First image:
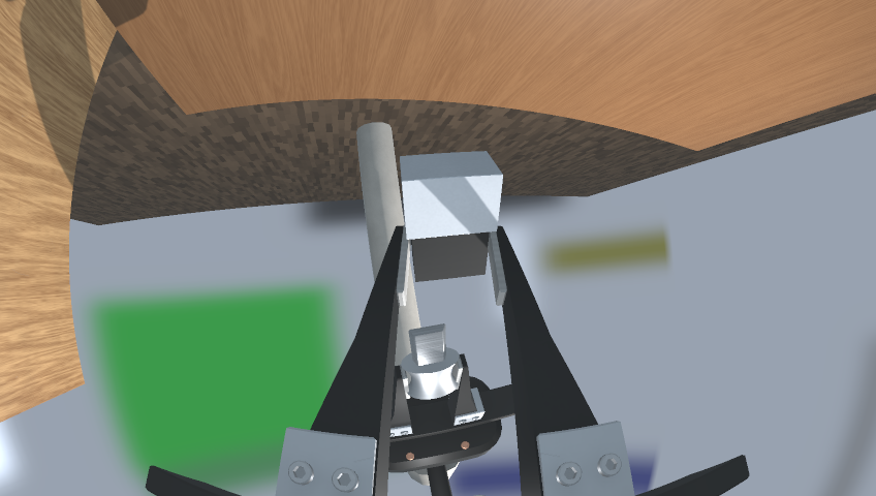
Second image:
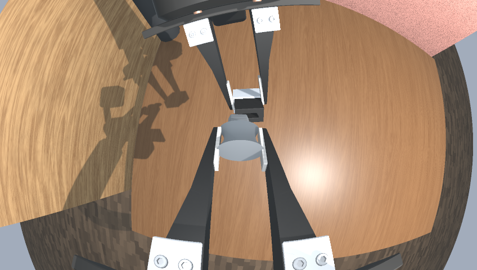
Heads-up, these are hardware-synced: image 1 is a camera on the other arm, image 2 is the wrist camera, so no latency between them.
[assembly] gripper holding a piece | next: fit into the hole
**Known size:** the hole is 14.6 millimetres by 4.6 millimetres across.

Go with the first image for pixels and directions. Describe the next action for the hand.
Swing the piece's tail end 6 deg to the far side, pivoting on its tip. Twist it 5 deg counterclockwise, as seen from its tail end. Shift the piece 7.3 mm right and 12.7 mm to the far side. Then slide it straight in.
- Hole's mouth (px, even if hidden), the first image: [447, 265]
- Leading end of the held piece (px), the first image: [427, 330]
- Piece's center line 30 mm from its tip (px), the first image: [431, 376]
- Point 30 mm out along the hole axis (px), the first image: [446, 319]
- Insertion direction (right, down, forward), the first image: [-0.01, -0.77, -0.64]
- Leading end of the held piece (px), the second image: [238, 116]
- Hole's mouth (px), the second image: [249, 115]
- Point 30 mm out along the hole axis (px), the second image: [253, 139]
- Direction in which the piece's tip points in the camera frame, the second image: [-0.03, -0.52, 0.85]
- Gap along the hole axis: 19.2 mm
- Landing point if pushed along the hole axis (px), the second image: [237, 103]
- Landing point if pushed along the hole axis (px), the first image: [425, 294]
